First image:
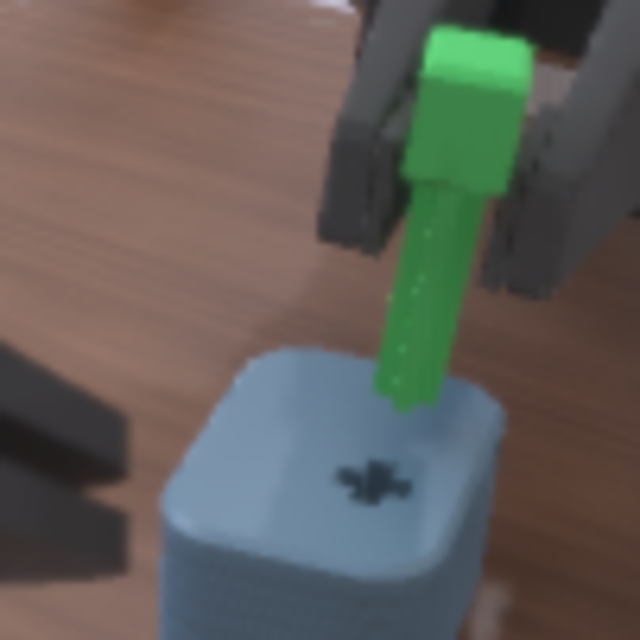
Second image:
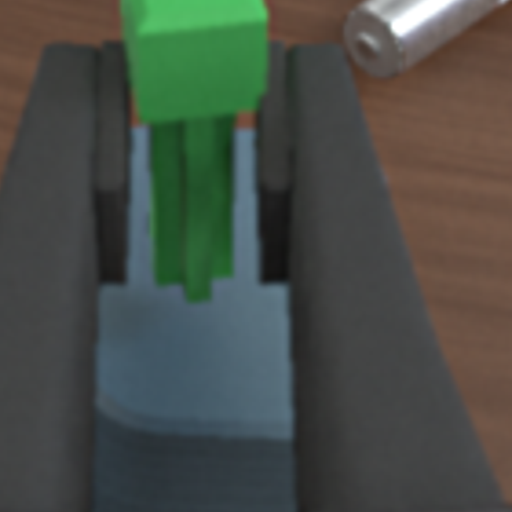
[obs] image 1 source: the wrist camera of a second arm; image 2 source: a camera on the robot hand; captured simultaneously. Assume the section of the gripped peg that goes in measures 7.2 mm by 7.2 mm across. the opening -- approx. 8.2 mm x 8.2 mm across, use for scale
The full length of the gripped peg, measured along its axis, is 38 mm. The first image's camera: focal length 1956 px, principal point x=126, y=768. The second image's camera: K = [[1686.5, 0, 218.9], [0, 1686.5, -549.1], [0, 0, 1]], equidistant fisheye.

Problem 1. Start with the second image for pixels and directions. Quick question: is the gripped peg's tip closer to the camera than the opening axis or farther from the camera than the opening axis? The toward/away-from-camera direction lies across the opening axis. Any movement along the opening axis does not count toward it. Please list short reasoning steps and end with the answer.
The second image: tip at x=192, y=273, opening at x=189, y=226
The first image: tip at x=404, y=394, opening at x=373, y=482
Let g be the gap along the axis, d the offset away from the second image's camera, and s the offset to the right in the second image
s ≈ 0.9 mm
In the second image it looks -4.4 mm out along the axis: 0.66 g + 0.75 d = -4.4
In the first image it looks 9.6 mm out along the axis: 0.83 g - 0.53 d + 0.18 s = 9.6
Solving: g = 4.9 mm, d = -10.2 mm
Final answer: closer
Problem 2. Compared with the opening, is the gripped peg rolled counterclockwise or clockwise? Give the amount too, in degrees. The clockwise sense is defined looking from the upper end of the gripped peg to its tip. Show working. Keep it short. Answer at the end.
Across its tip, its midline runs from x=153, y=278 to x=230, y=268
Matched to the opening, that would run from x=153, y=273 to x=231, y=273
So it's rolled about 10° counterclockwise
Final answer: 10° counterclockwise
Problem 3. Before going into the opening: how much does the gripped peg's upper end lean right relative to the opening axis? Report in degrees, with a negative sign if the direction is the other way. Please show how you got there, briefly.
Tip at x=192, y=273
30 mm back along its center line: x=191, y=45
If it were straight, that would be at x=225, y=43
The difference has a component of 33.3 px left
At about 12.42 px/mm, that's 33.3 / 12.42 = 2.7 mm
Its upper end leans asin(2.7 / 30) = 5° that way, so its tip points right
Final answer: -5
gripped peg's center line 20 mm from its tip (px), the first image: x=443, y=223
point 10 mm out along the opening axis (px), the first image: x=381, y=400
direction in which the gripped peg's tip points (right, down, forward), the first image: [-0.09, 0.72, 0.69]
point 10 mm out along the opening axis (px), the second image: x=199, y=159
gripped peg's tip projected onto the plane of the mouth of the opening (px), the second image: x=187, y=304
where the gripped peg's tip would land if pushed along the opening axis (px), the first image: x=400, y=433
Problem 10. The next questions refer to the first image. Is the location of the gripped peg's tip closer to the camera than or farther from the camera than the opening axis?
farther
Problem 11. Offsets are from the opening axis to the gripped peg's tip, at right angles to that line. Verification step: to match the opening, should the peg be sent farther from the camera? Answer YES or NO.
NO
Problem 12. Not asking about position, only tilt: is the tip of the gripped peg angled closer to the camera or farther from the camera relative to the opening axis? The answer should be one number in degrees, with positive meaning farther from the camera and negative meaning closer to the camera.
0
